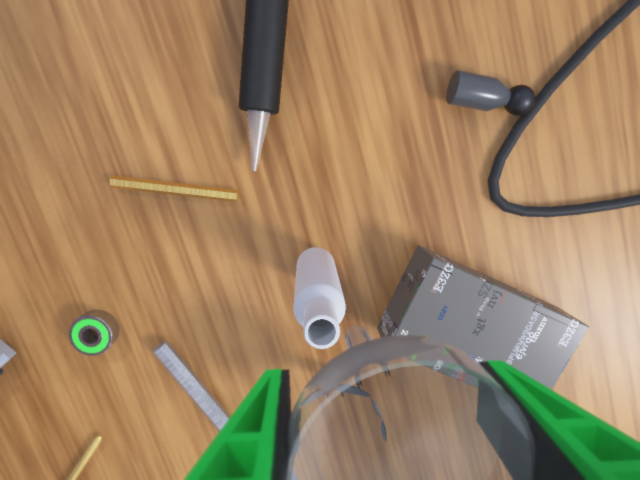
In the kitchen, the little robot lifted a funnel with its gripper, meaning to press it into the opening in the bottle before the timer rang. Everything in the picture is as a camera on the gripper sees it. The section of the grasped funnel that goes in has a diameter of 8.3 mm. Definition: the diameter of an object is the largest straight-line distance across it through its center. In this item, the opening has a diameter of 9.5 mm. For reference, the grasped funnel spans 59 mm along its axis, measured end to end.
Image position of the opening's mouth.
(321, 332)
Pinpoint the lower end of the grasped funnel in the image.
(356, 336)
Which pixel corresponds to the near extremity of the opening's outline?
(319, 319)
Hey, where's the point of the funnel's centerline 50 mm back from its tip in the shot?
(399, 445)
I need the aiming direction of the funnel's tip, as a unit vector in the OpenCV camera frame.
[-0.07, -0.17, 0.98]
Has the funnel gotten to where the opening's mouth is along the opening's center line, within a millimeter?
No
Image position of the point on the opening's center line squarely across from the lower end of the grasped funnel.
(324, 361)
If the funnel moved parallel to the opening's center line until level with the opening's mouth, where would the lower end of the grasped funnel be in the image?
(349, 310)
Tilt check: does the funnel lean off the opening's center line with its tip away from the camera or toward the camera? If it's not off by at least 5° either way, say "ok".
ok
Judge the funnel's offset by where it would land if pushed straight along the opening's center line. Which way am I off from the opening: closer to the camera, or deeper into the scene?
Closer to the camera.
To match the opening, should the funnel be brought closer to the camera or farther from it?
Farther
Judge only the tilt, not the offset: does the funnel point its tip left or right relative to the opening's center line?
Left
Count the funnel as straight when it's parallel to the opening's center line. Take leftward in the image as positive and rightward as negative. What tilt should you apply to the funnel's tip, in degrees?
-2°
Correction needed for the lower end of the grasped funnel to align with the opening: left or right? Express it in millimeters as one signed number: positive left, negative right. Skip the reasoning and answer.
10.4
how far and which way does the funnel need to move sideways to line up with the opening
10.4 mm left
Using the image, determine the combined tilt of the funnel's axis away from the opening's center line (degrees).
3°
